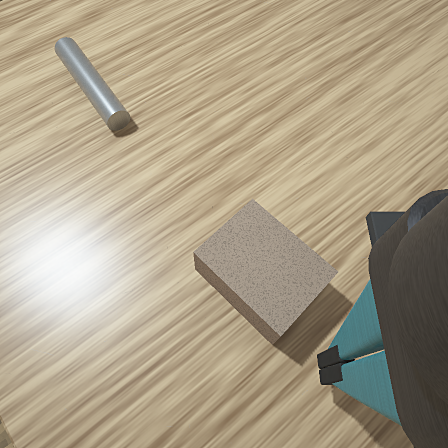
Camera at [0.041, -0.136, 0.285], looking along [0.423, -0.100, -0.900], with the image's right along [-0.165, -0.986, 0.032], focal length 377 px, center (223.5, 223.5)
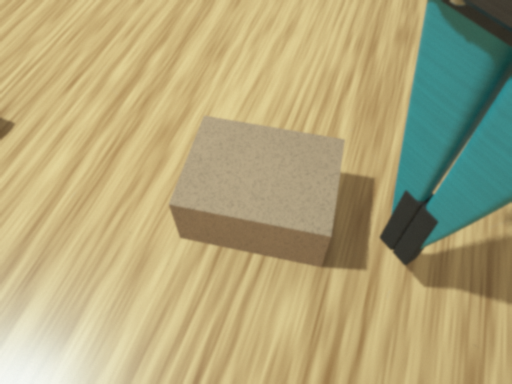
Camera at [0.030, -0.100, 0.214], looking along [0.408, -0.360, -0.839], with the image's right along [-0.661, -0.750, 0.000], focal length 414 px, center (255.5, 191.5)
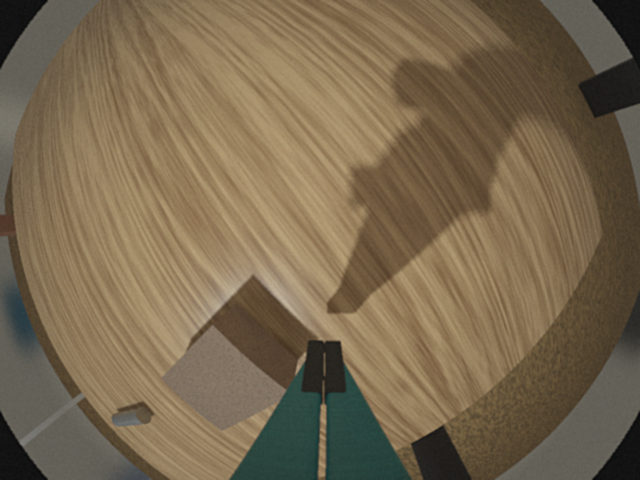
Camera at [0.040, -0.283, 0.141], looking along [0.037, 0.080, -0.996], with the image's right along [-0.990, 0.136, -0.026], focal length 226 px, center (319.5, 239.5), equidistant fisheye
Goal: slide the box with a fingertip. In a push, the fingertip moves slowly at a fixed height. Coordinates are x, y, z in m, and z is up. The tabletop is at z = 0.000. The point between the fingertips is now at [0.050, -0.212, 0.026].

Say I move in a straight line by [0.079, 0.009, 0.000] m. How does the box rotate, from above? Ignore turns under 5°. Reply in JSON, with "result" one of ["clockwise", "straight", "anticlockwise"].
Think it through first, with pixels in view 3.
The push goes from [324, 346] to [210, 360].
In view 3, it goes mostly left.
The center of mass is at [226, 373]. Projected to the push's height, it's at [222, 379].
The push's line passes above the center of mass.
Pushing left, above the center of mass, turns it counterclockwise.
Answer: {"result": "anticlockwise"}

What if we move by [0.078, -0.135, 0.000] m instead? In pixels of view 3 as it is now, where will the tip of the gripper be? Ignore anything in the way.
[173, 142]

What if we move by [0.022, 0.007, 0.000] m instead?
[290, 358]

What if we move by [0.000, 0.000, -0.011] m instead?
[324, 337]
